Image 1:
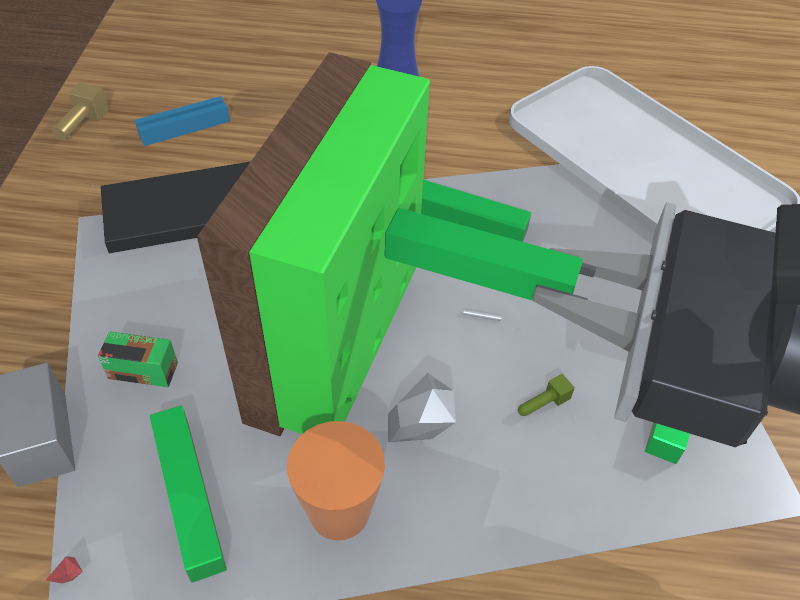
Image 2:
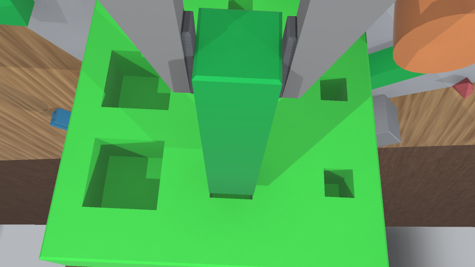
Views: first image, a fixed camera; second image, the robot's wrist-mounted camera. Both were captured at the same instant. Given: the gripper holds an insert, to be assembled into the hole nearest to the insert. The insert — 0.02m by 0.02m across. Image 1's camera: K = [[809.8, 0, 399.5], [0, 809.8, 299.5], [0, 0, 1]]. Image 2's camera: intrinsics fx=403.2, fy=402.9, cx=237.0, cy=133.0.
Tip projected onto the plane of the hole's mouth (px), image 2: [232, 177]
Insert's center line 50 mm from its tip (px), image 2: [234, 131]
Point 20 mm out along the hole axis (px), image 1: [412, 238]
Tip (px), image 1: [390, 232]
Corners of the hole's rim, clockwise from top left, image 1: [384, 203], [384, 229], [371, 254], [371, 228]
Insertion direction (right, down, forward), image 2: [-0.03, 0.38, 0.92]
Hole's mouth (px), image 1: [378, 229]
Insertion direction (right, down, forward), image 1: [-0.94, -0.28, 0.19]
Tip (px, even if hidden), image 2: [232, 173]
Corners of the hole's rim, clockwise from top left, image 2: [212, 156], [253, 158], [252, 199], [209, 197]
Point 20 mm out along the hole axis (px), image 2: [232, 164]
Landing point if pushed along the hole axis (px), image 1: [378, 229]
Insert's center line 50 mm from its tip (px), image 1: [479, 257]
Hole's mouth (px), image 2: [232, 177]

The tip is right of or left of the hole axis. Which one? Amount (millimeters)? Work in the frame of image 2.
0.0 mm
